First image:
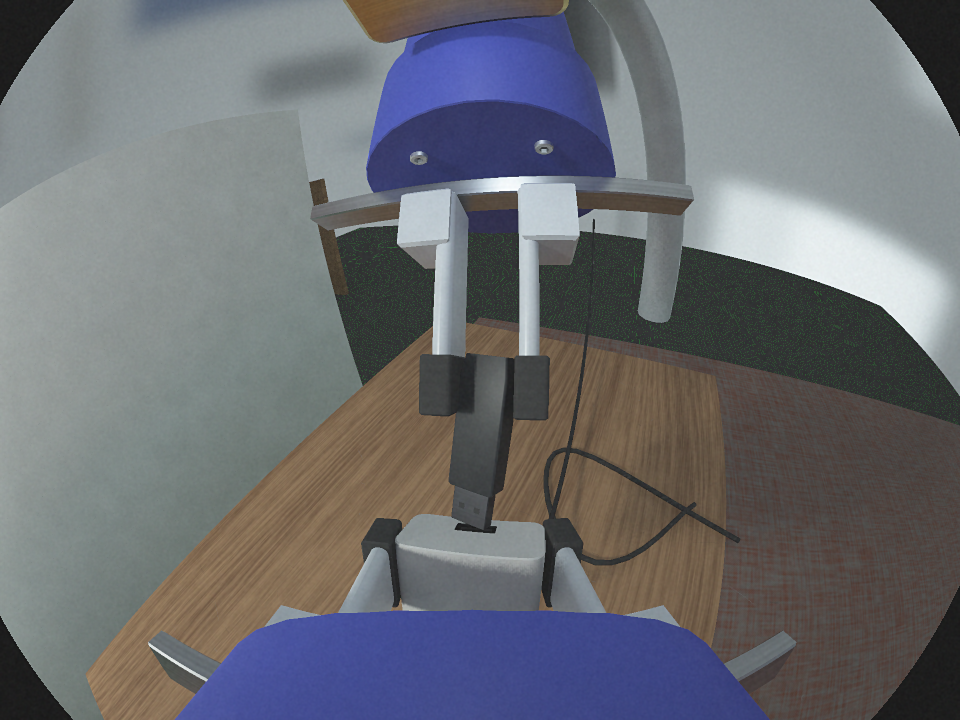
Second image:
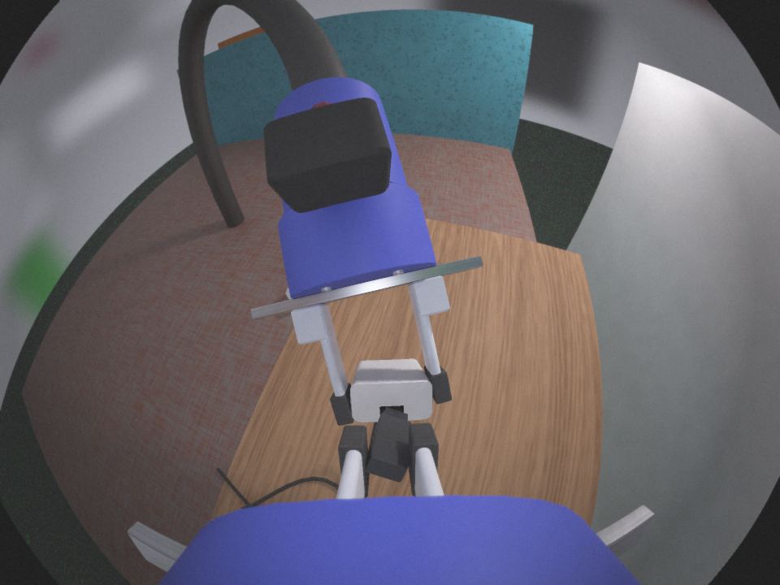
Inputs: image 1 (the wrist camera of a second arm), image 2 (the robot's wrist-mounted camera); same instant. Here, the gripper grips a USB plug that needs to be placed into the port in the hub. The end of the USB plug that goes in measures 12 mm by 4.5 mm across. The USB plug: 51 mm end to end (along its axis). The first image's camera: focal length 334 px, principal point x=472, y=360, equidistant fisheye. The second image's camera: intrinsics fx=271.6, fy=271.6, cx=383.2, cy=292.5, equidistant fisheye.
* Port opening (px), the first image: x=475, y=528
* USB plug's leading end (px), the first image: x=470, y=521
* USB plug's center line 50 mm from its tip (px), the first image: x=491, y=359
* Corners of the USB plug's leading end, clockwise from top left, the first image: x=450, y=517, x=458, y=513, x=491, y=525, x=483, y=530
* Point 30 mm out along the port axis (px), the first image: x=476, y=434
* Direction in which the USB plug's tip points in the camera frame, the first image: [-0.12, 0.99, 0.02]
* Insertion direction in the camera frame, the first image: [0.00, 1.00, -0.01]
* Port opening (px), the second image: x=391, y=410
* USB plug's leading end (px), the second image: x=395, y=414
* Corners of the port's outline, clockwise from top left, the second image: x=379, y=406, x=403, y=405, x=403, y=413, x=379, y=415
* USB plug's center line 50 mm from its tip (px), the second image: x=386, y=468
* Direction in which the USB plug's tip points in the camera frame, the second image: [0.10, 0.03, 0.99]
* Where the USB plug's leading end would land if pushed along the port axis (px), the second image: x=395, y=413
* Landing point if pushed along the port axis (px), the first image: x=470, y=525

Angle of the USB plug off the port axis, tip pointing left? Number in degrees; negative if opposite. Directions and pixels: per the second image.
-6.7

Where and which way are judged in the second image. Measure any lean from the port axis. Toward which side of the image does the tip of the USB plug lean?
Right

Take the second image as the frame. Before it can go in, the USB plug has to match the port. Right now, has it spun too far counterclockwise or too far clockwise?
clockwise

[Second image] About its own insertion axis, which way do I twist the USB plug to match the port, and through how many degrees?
Counterclockwise, through 20.8 degrees.

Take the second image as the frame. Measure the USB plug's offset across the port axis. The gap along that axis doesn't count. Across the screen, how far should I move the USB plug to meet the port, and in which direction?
1.7 mm to the left

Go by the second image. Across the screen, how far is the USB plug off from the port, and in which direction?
1.7 mm to the right

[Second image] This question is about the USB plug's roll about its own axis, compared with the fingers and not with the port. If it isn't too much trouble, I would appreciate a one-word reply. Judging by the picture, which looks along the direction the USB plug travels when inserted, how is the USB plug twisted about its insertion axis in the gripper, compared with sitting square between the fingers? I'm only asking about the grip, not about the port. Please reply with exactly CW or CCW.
CW

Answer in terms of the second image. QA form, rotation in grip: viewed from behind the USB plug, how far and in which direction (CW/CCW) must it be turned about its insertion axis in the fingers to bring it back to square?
20.8° CCW

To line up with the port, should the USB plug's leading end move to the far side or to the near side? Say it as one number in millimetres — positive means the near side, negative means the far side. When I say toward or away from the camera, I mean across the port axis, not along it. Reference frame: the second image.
1.8

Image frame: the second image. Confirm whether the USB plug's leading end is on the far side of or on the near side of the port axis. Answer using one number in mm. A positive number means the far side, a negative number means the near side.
1.8
